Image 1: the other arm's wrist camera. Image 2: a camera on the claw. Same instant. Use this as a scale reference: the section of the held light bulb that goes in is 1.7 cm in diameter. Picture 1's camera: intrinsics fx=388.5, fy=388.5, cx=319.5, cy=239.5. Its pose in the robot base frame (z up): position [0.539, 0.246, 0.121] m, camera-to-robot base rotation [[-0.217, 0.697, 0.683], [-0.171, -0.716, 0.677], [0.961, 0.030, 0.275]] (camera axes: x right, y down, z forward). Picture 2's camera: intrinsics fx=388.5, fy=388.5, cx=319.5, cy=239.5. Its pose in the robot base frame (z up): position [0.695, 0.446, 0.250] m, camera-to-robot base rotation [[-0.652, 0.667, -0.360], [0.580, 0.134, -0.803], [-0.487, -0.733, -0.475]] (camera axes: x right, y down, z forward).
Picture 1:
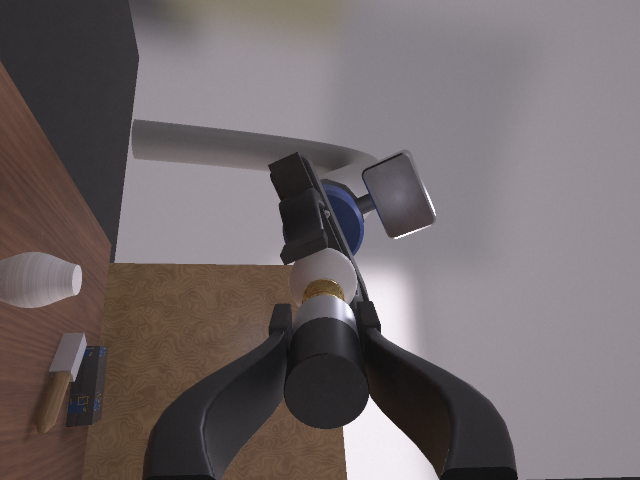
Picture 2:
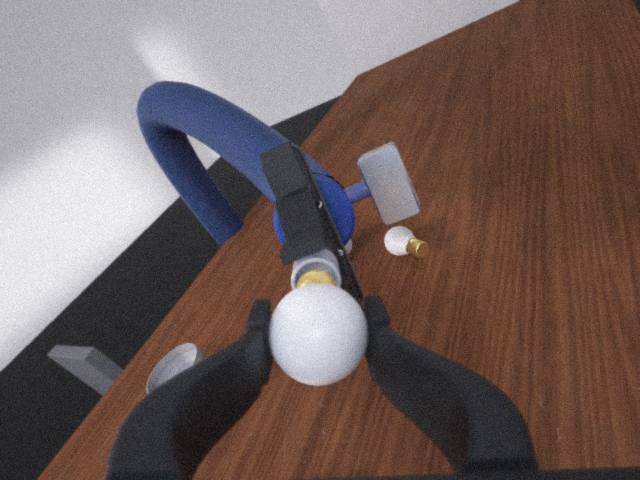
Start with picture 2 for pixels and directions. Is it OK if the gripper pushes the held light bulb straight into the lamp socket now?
Yes. It's lined up and straight, so push it straight in.
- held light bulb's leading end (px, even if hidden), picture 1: [323, 315]
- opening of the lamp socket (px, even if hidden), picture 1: [324, 323]
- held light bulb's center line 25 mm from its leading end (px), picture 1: [323, 290]
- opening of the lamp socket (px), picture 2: [316, 282]
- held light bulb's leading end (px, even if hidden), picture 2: [316, 288]
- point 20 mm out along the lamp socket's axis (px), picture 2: [316, 301]
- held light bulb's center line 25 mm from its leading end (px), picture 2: [317, 316]
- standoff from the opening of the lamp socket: 0.70 cm
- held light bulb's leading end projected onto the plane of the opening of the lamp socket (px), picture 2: [316, 282]
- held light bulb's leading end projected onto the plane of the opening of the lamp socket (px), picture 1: [324, 323]
